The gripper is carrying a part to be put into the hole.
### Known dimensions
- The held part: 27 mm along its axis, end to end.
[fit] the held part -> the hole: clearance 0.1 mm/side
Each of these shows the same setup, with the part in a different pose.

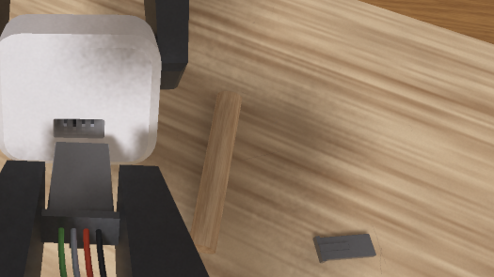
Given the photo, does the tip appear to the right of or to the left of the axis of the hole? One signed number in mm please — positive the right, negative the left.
0.9
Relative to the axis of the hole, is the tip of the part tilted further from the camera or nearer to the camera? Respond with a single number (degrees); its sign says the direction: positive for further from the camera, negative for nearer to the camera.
4
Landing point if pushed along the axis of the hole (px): [82, 133]

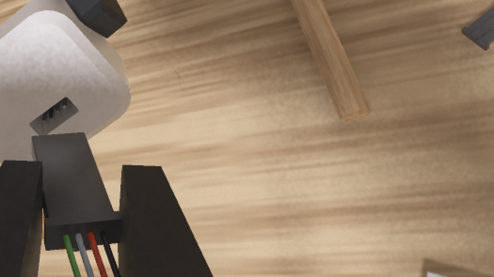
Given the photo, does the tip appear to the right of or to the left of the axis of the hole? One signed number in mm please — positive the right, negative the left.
1.4
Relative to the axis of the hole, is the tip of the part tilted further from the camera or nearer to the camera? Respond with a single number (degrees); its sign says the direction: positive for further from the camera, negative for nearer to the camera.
-1
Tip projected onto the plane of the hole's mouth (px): [60, 115]

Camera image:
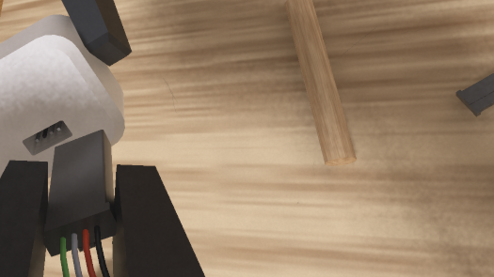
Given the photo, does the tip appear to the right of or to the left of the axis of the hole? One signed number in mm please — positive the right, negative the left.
7.9
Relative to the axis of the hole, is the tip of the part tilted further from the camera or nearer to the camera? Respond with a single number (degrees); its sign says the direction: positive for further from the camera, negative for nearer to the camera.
2
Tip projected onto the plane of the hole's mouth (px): [85, 119]

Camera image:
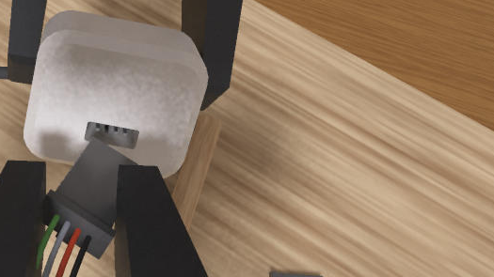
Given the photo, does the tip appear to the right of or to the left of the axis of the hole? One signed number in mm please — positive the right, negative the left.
-0.3
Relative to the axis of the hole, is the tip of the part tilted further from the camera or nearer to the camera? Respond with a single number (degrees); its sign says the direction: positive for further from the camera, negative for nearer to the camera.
8
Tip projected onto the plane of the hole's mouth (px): [110, 143]

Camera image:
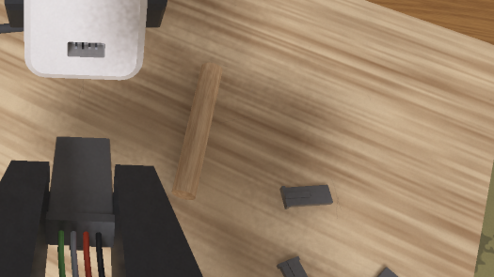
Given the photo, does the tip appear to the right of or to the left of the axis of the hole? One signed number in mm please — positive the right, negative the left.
0.0
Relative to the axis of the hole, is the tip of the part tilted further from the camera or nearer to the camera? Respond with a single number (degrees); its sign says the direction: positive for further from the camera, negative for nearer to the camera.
0
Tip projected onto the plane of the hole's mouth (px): [86, 49]

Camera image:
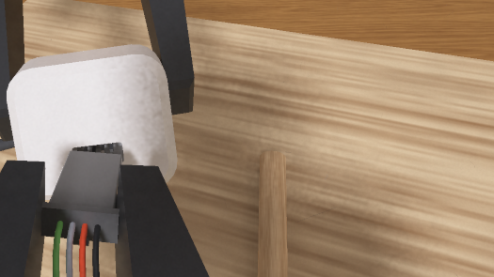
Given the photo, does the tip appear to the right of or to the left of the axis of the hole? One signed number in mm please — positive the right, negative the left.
-0.5
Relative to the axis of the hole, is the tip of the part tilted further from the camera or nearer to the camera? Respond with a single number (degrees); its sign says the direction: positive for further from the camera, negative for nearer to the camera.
-1
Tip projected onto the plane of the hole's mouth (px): [96, 148]

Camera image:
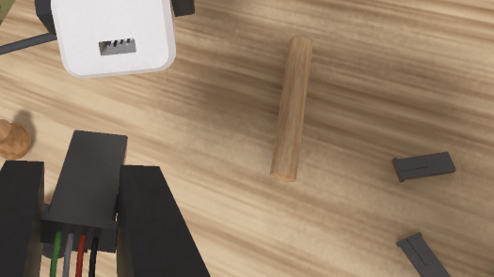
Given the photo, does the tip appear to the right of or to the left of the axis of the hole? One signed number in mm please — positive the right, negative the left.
2.0
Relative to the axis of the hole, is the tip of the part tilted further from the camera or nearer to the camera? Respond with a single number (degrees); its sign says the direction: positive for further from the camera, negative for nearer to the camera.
-3
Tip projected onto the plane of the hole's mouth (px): [127, 35]

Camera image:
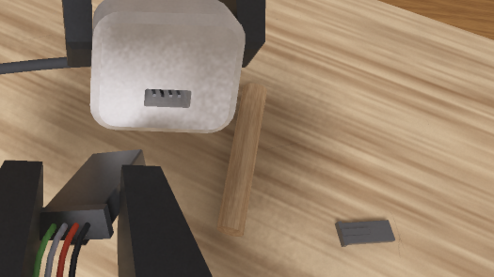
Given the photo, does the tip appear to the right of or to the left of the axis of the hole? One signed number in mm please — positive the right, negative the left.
-12.9
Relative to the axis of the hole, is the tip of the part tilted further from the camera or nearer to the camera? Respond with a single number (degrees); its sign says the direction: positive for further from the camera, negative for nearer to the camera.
12
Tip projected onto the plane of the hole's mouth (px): [114, 106]
